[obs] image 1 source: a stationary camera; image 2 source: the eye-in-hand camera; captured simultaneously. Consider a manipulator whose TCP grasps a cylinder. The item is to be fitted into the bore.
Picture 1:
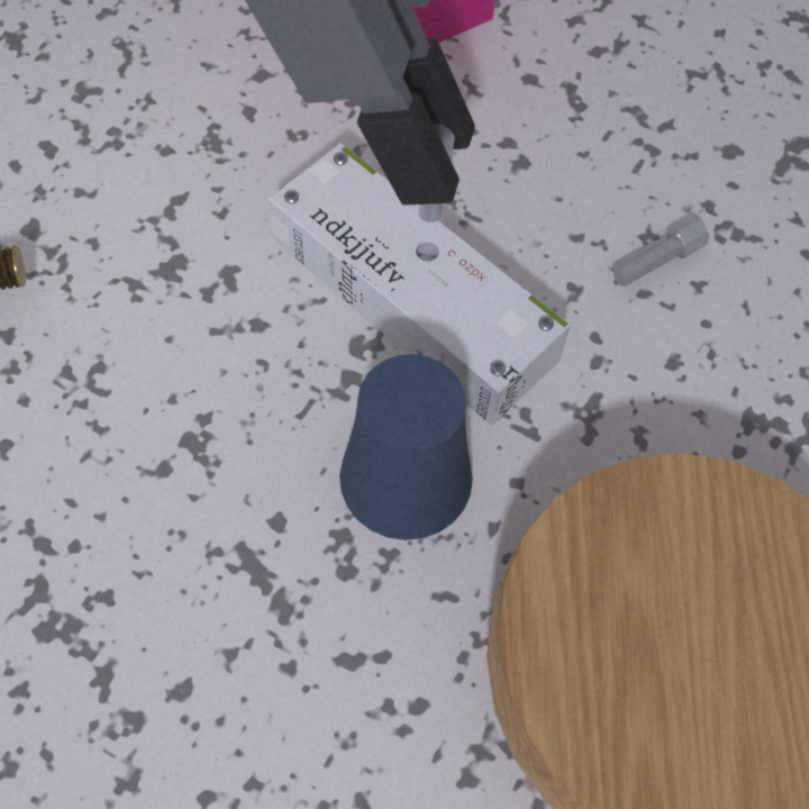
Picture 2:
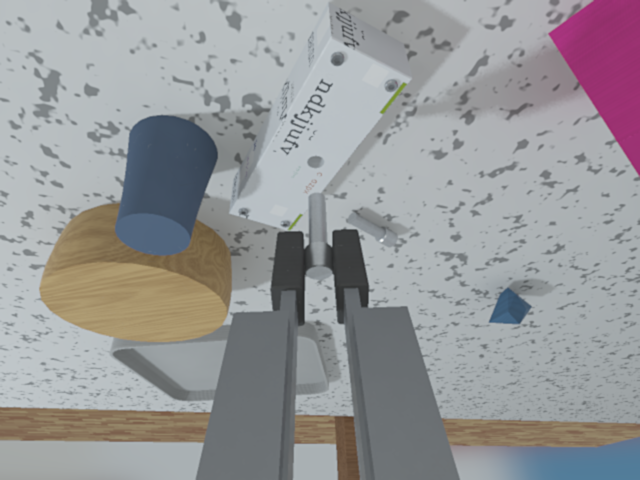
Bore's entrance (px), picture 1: (427, 251)
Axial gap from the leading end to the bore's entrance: 20 mm
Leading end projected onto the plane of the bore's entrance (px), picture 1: (427, 251)
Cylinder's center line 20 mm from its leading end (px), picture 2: (318, 239)
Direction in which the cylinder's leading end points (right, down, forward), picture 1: [-0.03, 0.46, 0.89]
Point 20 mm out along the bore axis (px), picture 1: (430, 213)
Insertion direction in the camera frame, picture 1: [-0.03, 0.46, 0.89]
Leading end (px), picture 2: (316, 198)
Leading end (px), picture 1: (430, 212)
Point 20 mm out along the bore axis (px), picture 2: (316, 197)
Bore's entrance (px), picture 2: (315, 162)
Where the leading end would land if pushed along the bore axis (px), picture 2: (315, 161)

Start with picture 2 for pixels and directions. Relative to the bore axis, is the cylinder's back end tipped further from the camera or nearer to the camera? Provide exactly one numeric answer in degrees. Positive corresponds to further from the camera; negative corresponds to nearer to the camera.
0
